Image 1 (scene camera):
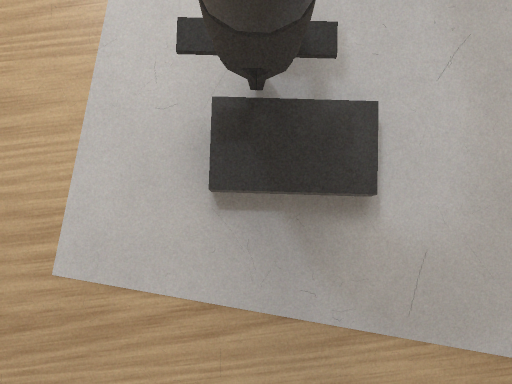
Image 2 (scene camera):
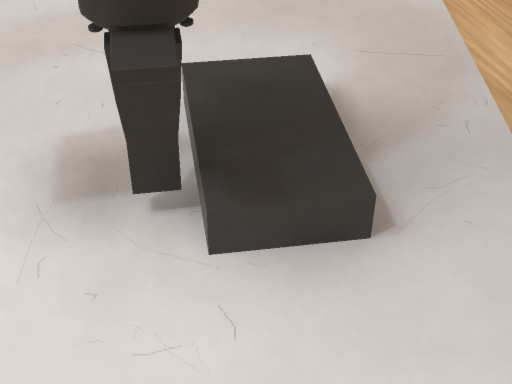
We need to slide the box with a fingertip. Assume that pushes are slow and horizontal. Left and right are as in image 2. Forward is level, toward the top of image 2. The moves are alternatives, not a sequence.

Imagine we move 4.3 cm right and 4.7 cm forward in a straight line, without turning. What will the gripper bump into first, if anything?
The box

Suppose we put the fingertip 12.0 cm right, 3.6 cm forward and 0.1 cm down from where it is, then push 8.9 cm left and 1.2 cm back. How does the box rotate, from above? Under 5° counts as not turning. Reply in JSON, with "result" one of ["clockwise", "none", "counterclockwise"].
{"result": "clockwise"}

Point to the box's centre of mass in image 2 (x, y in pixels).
(266, 141)
